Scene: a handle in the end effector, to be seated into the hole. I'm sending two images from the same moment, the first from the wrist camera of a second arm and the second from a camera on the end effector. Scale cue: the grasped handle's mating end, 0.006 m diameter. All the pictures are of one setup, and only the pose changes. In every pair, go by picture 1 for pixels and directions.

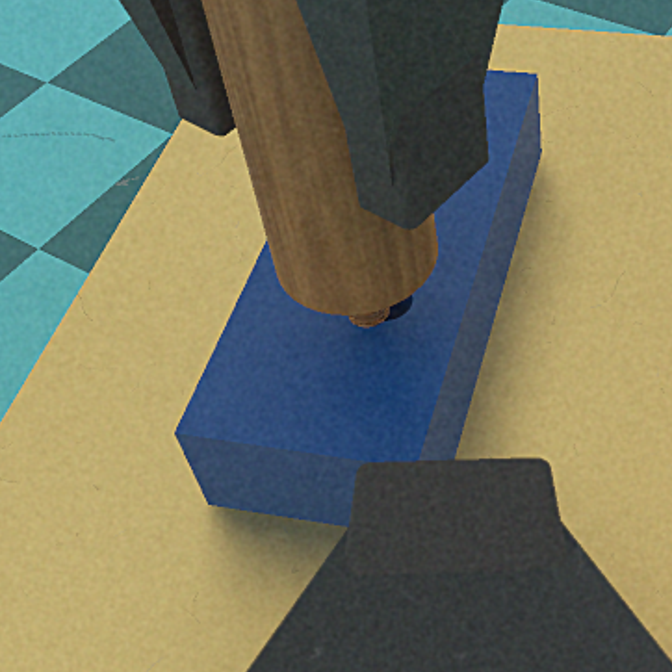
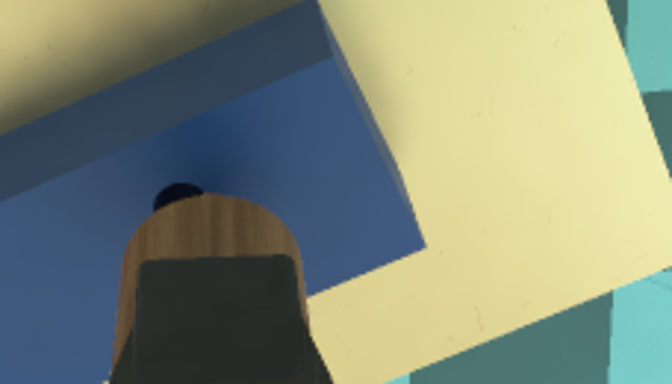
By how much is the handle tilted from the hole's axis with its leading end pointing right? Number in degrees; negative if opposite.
-1
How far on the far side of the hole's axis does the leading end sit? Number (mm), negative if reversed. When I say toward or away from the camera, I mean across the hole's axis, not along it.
-2.6
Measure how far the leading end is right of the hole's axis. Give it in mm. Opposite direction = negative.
-2.9

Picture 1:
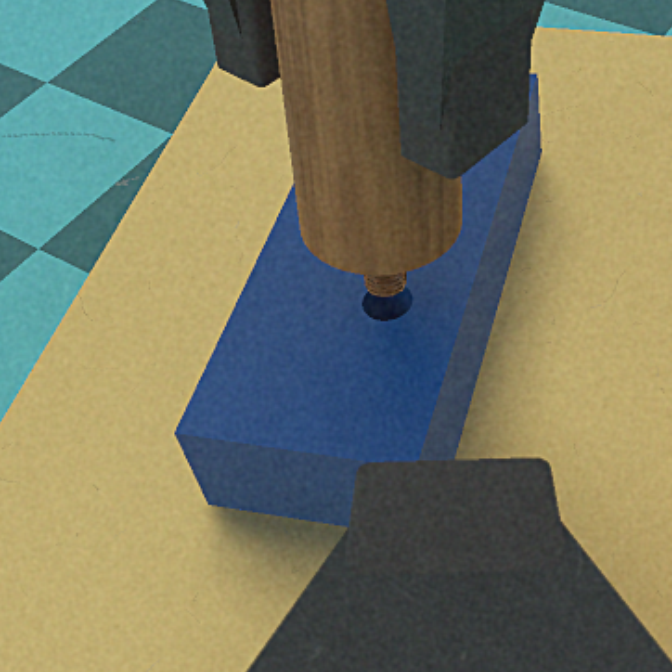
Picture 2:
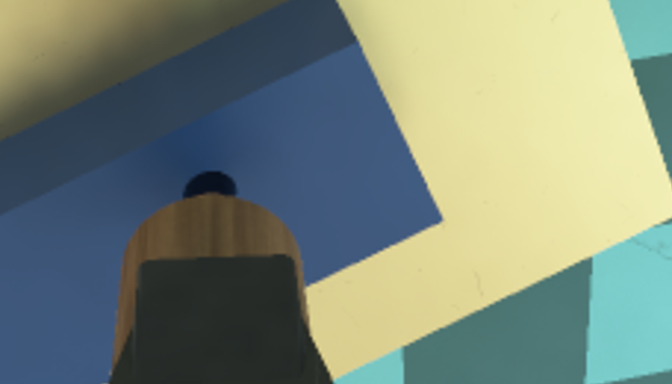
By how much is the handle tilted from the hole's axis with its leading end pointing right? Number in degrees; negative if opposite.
-6
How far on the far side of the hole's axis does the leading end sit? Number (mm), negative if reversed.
0.1
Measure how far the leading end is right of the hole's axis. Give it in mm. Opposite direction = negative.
0.3

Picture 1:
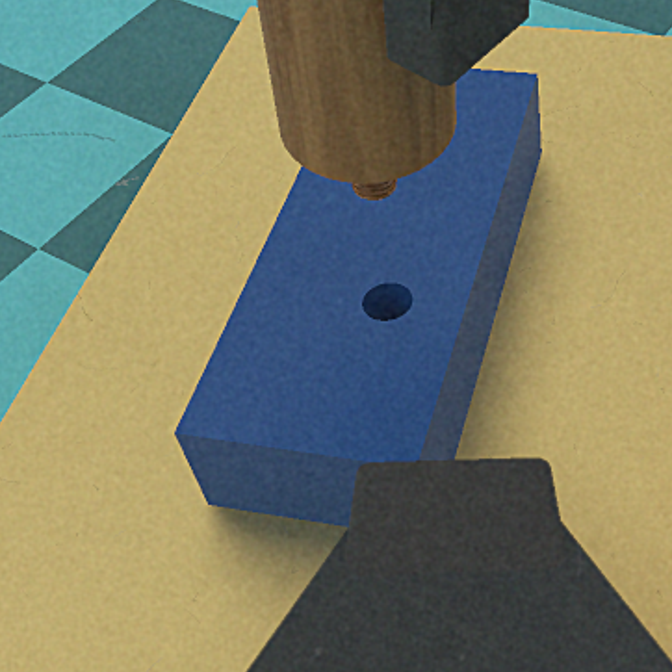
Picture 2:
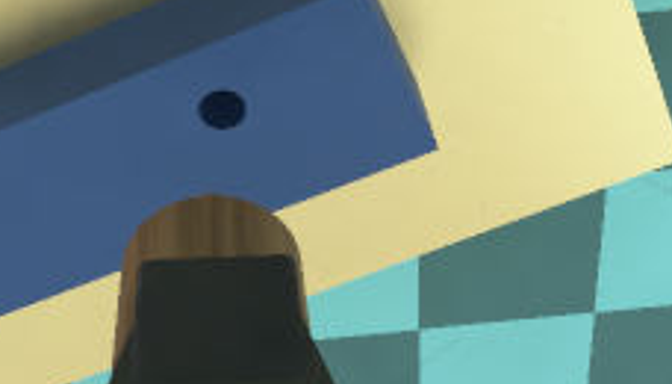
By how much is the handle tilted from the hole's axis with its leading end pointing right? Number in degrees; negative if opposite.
-4
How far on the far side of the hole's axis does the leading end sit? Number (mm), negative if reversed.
1.4
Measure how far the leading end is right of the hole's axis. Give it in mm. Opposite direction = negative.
1.4
